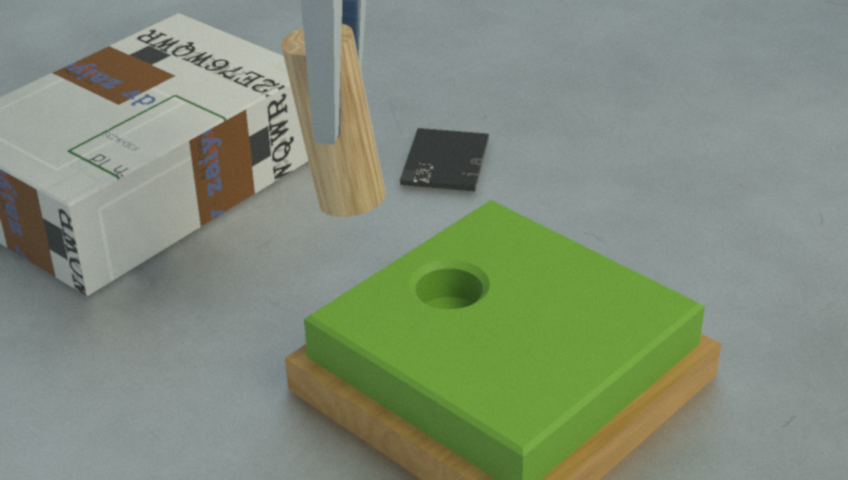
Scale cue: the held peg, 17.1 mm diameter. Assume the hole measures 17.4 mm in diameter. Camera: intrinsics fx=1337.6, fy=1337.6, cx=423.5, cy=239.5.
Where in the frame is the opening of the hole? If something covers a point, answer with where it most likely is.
(449, 283)

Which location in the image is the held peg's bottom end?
(352, 198)

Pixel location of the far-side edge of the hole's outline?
(447, 263)

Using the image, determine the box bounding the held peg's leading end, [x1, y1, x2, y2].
[318, 180, 385, 217]

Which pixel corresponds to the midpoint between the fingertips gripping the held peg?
(337, 114)

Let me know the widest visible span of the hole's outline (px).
68 px

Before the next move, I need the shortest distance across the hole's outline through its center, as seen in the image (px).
41 px

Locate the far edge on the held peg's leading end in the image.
(352, 181)

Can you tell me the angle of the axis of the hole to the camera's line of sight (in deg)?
52 degrees

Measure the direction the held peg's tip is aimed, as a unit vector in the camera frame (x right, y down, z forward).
[0.16, 0.82, 0.54]

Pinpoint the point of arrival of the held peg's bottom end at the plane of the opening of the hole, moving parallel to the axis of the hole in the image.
(355, 261)

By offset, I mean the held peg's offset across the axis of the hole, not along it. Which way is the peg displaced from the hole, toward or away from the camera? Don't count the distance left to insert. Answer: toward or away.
away

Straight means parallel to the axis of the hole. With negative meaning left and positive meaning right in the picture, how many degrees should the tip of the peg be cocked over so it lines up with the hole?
-8°

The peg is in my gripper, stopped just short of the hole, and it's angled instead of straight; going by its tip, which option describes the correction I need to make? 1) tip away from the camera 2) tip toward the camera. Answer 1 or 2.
1
